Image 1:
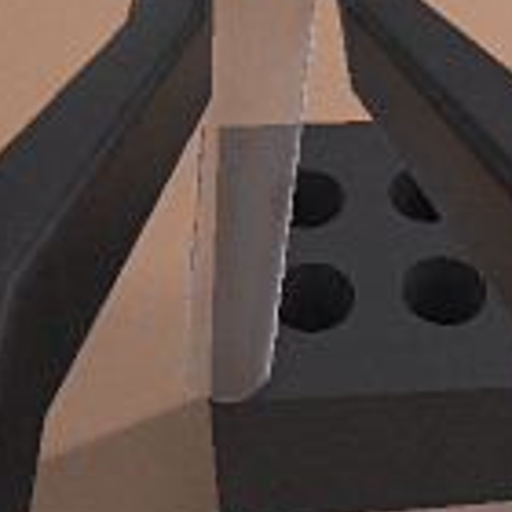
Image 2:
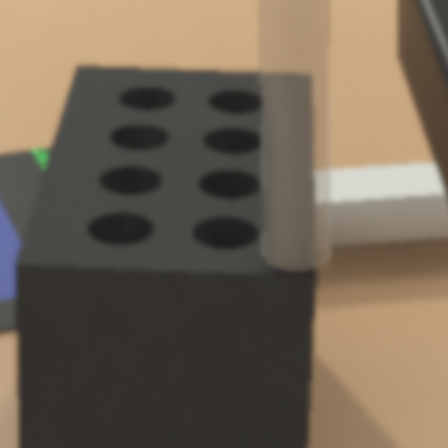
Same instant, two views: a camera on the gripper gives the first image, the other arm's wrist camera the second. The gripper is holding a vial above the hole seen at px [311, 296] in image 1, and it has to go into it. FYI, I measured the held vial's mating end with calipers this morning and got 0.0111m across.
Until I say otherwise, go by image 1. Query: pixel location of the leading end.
[226, 368]
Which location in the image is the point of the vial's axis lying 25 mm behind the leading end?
[241, 219]
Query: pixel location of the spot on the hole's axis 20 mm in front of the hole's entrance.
[310, 189]
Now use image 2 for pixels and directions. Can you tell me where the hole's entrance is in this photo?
[225, 232]
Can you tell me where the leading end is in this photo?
[297, 258]
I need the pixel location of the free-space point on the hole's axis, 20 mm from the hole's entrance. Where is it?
[228, 126]
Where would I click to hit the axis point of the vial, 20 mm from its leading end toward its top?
[295, 143]
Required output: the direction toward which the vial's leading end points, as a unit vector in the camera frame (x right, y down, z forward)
[0.02, 0.97, 0.24]
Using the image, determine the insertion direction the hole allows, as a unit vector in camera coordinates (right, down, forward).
[-0.03, 0.94, 0.35]
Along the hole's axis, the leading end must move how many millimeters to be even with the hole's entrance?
1.9 mm
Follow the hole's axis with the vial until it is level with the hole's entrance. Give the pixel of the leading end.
[296, 268]
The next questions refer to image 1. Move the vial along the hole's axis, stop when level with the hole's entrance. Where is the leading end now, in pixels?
[227, 378]
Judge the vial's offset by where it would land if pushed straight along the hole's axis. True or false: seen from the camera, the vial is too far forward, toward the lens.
True
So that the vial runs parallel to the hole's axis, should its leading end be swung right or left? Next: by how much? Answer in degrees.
6.8° right
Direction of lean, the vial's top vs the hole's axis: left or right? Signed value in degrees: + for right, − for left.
6.8
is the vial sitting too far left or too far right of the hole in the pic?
too far left
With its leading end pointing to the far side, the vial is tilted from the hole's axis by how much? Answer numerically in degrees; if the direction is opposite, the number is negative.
-2.6
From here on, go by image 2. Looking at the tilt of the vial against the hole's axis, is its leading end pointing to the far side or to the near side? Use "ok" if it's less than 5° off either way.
near side
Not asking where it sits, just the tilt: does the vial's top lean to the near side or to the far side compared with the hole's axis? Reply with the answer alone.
far side
